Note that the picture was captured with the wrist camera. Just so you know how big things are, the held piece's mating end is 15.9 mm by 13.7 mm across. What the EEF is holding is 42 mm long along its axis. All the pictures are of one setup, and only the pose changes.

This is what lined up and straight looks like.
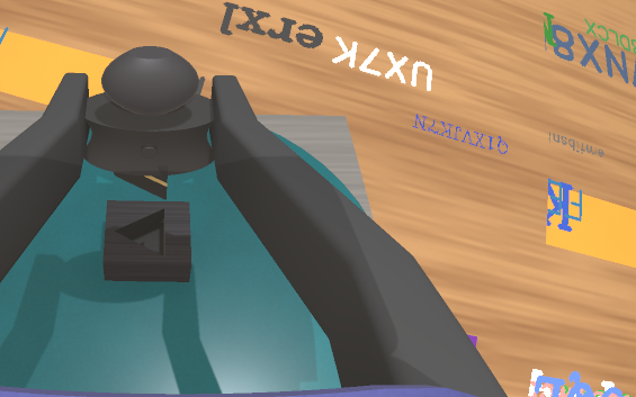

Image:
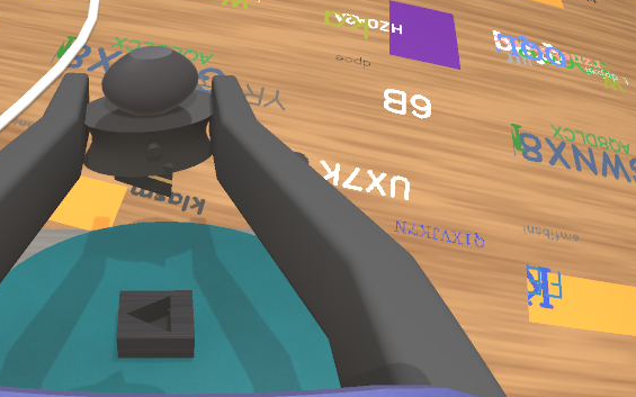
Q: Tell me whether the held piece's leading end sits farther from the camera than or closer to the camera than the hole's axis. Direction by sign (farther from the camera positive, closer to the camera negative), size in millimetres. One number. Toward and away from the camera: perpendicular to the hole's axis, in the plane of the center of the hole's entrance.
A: -10
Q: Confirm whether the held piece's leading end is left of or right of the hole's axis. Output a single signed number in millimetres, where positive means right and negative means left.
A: -1
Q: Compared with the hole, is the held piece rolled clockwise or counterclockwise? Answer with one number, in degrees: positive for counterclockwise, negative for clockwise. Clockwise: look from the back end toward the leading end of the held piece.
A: 9
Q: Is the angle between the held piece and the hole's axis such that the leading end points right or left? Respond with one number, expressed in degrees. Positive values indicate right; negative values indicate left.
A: -1
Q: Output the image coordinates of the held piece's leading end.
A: (148, 176)

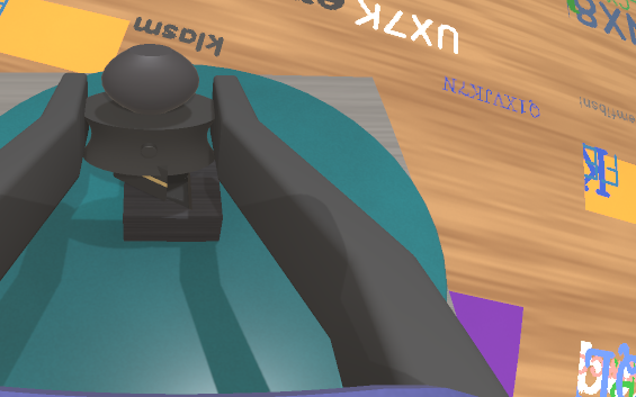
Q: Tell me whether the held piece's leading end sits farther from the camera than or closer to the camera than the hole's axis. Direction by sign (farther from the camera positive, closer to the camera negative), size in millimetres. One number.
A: 0
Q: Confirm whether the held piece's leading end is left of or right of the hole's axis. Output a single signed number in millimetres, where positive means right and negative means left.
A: -6
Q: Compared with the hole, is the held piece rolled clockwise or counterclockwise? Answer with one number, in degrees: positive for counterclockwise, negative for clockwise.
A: -1
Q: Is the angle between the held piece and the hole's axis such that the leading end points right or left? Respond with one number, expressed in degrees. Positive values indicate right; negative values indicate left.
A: 0
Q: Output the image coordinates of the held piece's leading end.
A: (148, 178)

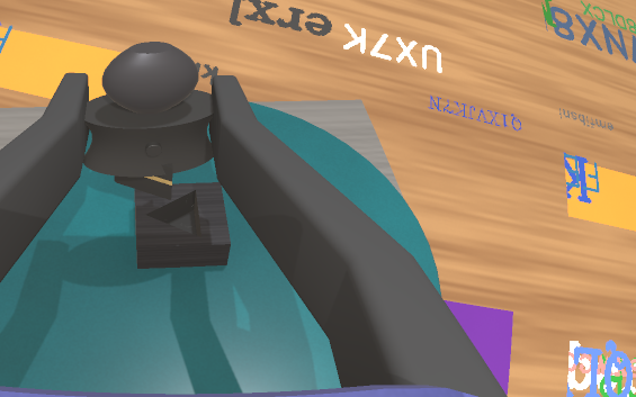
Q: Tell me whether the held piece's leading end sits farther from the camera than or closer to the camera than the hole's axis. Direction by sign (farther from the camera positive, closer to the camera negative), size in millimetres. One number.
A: -1
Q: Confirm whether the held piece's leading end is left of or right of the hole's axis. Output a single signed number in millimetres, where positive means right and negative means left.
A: -9
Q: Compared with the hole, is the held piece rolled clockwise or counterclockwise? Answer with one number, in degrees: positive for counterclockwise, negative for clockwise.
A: 5
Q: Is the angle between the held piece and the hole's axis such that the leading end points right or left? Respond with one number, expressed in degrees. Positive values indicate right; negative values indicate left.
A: 0
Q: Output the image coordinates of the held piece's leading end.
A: (149, 179)

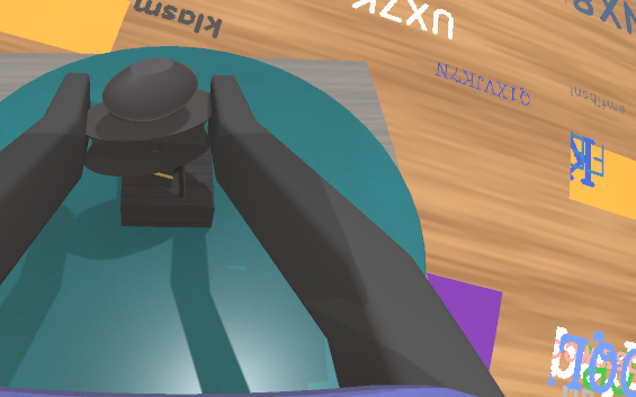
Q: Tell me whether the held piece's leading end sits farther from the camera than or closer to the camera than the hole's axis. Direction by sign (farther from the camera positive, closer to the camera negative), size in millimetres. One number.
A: -3
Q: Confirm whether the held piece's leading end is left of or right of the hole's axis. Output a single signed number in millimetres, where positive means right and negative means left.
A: -6
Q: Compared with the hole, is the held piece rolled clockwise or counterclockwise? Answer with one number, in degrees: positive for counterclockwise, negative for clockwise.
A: 14
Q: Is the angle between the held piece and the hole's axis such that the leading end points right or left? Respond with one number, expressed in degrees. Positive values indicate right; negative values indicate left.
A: -1
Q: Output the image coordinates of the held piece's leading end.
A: (147, 168)

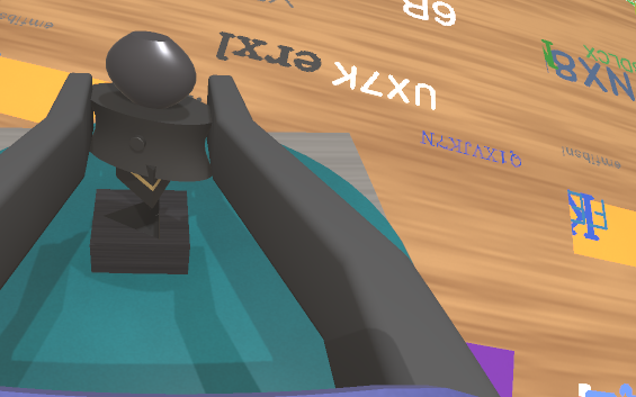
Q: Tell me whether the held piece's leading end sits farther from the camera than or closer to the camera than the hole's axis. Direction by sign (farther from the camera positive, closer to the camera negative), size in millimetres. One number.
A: 0
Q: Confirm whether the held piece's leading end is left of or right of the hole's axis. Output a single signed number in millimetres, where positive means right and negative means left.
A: 2
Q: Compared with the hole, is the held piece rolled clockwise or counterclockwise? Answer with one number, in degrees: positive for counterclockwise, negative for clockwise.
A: -23
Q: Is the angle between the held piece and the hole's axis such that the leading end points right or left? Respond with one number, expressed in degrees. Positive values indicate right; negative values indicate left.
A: 0
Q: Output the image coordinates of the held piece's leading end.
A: (148, 186)

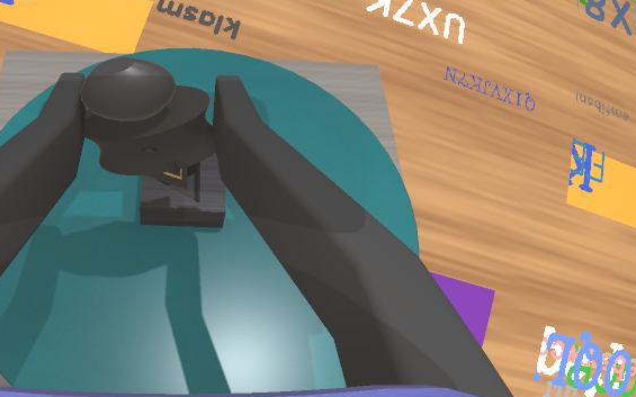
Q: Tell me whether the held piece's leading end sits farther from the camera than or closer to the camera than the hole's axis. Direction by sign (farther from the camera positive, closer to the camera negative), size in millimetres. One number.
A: -10
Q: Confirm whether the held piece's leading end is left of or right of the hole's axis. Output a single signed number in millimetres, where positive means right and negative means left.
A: -4
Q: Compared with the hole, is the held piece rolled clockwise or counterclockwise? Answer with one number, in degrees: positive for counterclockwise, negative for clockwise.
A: 2
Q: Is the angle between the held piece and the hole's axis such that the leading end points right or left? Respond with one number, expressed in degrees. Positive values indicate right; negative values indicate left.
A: 18
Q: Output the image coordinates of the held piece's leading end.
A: (170, 168)
